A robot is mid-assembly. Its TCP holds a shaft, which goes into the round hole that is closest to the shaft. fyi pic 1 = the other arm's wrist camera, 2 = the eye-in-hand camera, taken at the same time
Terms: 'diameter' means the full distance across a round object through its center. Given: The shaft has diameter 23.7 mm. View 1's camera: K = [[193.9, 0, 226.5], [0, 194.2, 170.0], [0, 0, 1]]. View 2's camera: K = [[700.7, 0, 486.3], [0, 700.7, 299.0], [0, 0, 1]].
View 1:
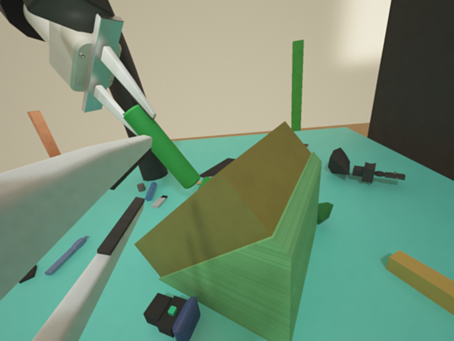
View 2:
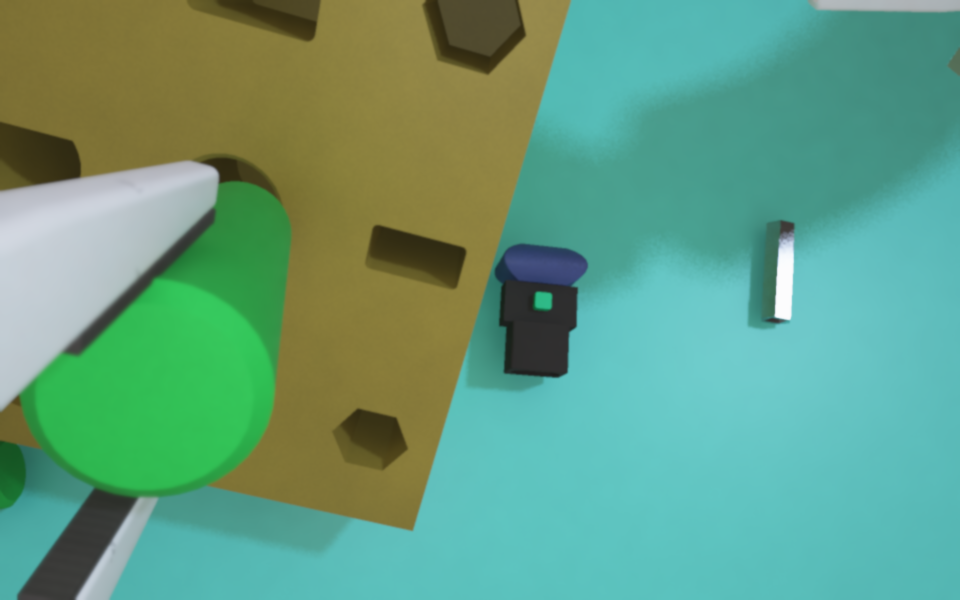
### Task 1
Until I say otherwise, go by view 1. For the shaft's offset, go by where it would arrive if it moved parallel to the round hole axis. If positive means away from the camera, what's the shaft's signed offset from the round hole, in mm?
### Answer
-4.4 mm
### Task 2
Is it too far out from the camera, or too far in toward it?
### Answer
Too far in toward the camera, 4.4 mm.
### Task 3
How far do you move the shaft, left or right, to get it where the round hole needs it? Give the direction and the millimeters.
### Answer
5.3 mm right
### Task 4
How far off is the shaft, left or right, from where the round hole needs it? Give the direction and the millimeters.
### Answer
5.3 mm left
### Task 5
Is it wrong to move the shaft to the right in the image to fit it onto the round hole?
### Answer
No
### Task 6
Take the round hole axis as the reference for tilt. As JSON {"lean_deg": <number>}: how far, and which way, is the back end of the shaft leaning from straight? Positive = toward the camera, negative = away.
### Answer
{"lean_deg": 17}
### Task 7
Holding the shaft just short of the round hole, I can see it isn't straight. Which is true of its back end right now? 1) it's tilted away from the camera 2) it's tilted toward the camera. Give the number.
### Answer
2
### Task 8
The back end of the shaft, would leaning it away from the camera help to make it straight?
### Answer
Yes
